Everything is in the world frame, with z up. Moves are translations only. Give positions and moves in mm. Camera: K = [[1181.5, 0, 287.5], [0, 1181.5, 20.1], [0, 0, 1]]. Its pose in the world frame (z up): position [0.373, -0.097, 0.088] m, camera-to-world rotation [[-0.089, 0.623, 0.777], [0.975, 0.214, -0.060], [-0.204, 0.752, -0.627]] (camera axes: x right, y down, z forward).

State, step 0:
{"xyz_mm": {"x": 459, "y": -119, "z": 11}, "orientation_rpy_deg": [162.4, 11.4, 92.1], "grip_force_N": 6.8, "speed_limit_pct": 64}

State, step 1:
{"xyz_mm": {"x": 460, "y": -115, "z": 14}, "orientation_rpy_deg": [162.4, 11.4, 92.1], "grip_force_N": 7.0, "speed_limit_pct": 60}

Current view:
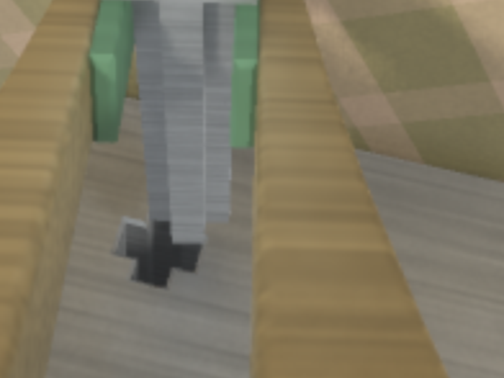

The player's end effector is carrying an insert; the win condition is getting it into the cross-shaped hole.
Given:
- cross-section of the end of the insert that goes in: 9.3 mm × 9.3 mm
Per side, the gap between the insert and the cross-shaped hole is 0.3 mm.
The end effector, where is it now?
{"x": 460, "y": -115, "z": 14}
